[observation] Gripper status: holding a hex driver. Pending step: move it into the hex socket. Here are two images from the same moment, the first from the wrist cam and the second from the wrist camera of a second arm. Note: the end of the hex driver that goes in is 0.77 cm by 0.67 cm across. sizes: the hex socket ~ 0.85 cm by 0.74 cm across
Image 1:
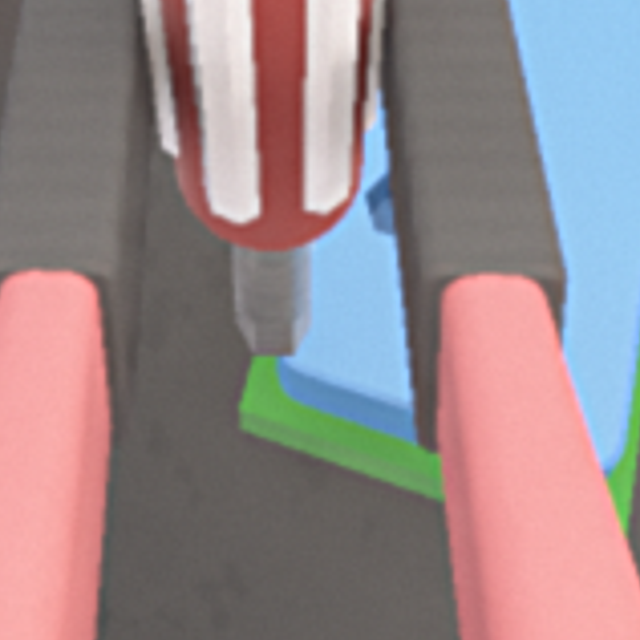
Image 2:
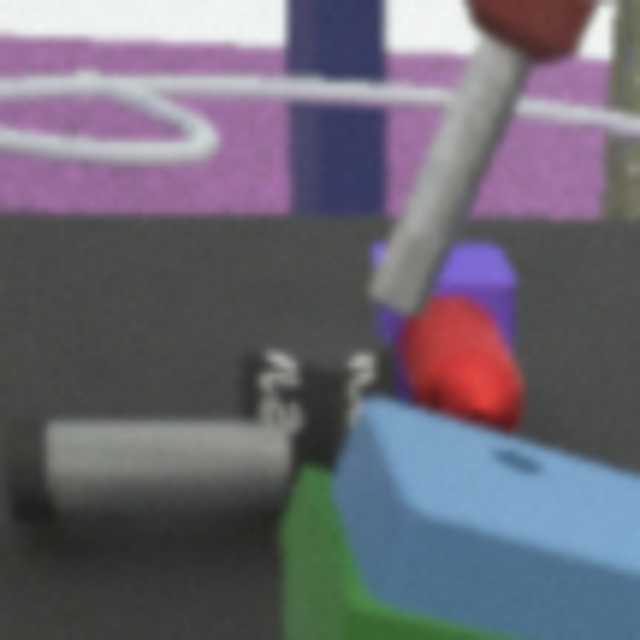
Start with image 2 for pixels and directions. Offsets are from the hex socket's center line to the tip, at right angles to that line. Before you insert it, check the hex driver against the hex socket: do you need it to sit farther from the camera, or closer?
Closer

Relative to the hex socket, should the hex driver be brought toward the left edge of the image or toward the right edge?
It should be brought toward the right edge.

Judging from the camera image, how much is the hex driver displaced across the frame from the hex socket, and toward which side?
22.1 mm toward the left

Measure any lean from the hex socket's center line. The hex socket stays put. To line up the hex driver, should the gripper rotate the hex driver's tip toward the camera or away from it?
Rotate the tip 2.1° away from the camera.

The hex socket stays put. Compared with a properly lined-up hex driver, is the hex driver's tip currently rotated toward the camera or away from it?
The tip is rotated 2.1° toward the camera.

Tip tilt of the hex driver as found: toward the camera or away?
As found, the tip is tilted 2.1° toward the camera.

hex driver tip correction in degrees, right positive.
3.1

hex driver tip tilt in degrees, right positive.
-3.1
